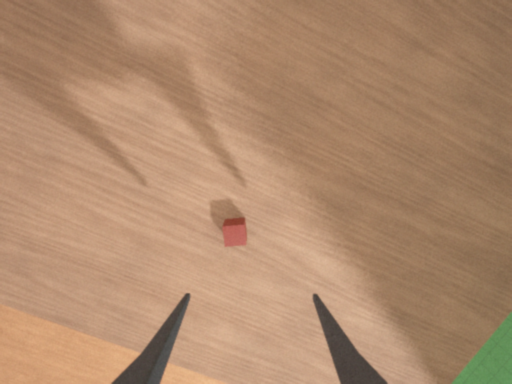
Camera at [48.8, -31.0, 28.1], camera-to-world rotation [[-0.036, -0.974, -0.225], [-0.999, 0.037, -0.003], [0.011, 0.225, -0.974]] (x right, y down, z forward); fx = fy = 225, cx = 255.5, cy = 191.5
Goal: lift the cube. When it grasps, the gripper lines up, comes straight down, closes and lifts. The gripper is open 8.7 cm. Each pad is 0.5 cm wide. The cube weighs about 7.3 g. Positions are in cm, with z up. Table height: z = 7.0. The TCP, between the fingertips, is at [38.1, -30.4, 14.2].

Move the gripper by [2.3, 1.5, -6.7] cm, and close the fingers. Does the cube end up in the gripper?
Yes.

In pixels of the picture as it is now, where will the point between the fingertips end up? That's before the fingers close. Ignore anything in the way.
[235, 229]

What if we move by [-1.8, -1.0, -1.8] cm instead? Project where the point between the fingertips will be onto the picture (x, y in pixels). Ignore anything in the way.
[264, 299]

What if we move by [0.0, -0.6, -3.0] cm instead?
[258, 271]

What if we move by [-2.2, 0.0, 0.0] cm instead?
[252, 321]

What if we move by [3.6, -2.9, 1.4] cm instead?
[295, 257]

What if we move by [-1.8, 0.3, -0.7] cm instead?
[248, 310]

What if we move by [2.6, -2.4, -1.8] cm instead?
[282, 249]

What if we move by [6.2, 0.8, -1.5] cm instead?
[236, 206]
